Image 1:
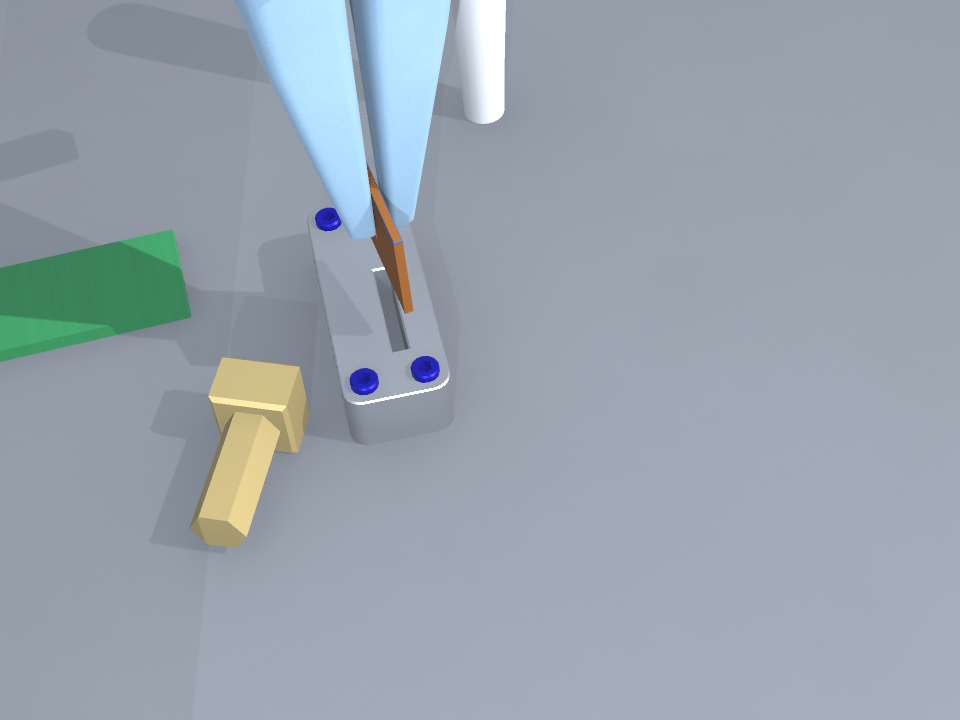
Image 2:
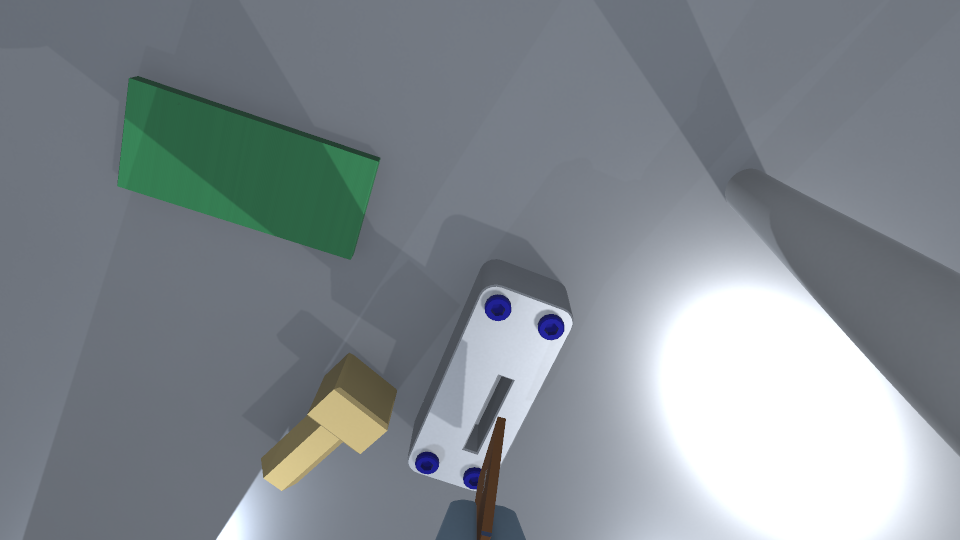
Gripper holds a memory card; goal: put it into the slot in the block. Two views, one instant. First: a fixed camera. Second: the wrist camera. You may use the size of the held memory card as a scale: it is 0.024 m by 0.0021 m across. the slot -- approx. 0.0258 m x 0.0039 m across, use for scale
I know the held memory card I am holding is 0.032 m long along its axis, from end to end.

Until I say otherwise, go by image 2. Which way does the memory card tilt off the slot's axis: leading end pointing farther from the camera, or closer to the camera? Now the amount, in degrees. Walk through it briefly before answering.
If it were straight, the memory card would be seen about 39° from end-on
It's seen about 49° from end-on
Its back end leans 49 - 39 = 10° farther from the camera, so its leading end points closer to the camera
=> 10 deg closer

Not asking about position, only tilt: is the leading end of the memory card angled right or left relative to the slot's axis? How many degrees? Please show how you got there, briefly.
Leading end at (491, 449)
20 mm back along its center line: (481, 518)
If it were straight, that would be at (491, 508)
The difference has a component of 9.3 px left
At about 4.47 px/mm, that's 9.3 / 4.47 = 2.1 mm
Its back end leans asin(2.1 / 20) = 6° that way, so its leading end points right
=> 6 deg right

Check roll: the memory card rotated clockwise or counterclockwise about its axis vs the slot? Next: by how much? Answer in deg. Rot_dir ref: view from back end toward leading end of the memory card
10 deg counterclockwise

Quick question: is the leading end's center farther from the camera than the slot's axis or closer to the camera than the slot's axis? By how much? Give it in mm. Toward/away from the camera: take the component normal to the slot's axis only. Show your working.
Image 2: leading end at (491, 449), slot at (487, 415)
Image 1: leading end at (390, 271), slot at (390, 308)
Let g be the gap along the axis, d the offset away from image 2's camera, and s the offset to the right in image 2
s ≈ 1.2 mm
In image 2 it looks 8.1 mm out along the axis: 0.59 g + 0.8 d = 8.1
In image 1 it looks 8.6 mm out along the axis: 0.64 g - 0.69 d + 0.33 s = 8.6
Solving: g = 13.2 mm, d = 0.4 mm
=> 0.4 mm farther
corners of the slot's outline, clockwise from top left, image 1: (373, 270), (388, 267), (408, 347), (392, 350)
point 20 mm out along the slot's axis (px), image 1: (382, 252)
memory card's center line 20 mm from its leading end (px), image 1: (382, 226)
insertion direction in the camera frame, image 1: [0.04, 0.61, 0.79]
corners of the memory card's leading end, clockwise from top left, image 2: (497, 415), (506, 417), (486, 479), (478, 477)
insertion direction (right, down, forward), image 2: [0.02, -0.40, 0.91]
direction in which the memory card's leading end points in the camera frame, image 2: [0.12, -0.55, 0.83]
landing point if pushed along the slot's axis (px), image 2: (492, 417)
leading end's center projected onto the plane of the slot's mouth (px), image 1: (395, 307)
